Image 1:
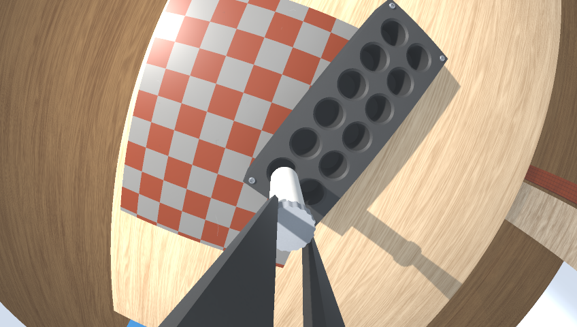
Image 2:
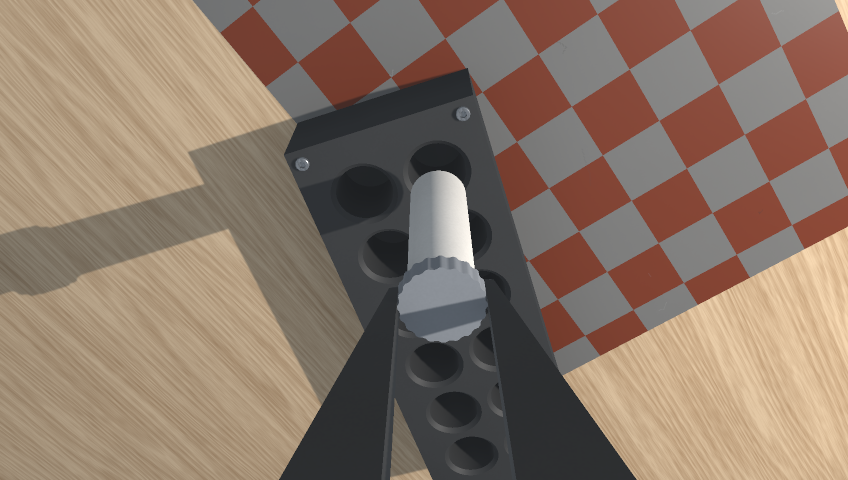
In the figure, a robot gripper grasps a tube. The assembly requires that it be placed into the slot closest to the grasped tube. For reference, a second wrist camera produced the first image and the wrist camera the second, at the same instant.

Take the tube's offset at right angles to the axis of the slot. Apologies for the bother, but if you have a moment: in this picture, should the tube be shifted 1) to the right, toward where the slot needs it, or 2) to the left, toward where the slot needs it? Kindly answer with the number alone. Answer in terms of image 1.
2
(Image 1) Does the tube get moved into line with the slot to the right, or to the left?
left
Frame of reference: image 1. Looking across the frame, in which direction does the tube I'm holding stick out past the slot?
To the right.
